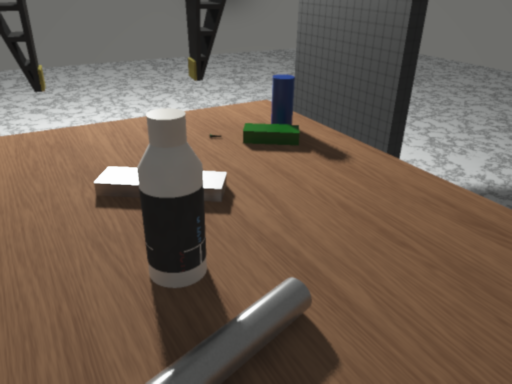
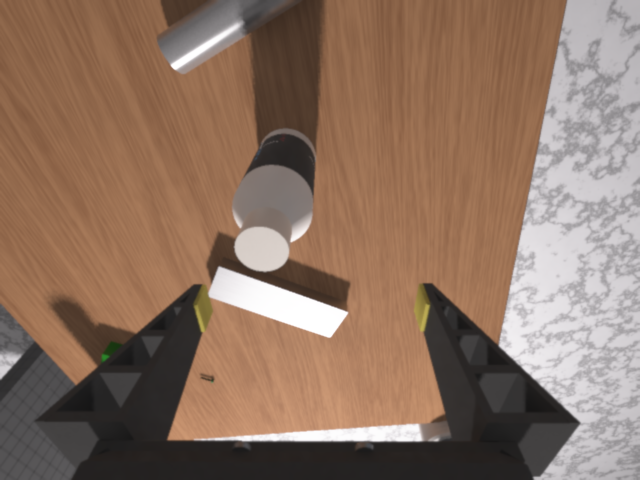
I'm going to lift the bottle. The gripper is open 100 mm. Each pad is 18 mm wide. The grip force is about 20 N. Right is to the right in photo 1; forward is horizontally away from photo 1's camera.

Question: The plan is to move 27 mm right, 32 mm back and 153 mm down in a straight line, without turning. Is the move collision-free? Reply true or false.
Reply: false
